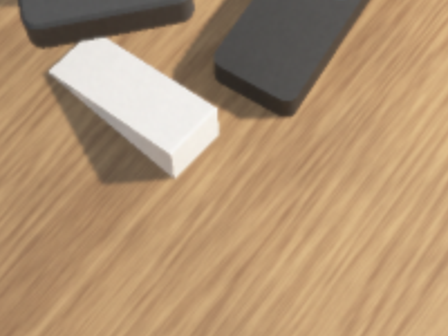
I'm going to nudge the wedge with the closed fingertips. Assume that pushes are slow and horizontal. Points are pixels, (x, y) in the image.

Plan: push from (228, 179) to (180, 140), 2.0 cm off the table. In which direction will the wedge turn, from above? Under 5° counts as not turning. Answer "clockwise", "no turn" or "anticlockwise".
no turn
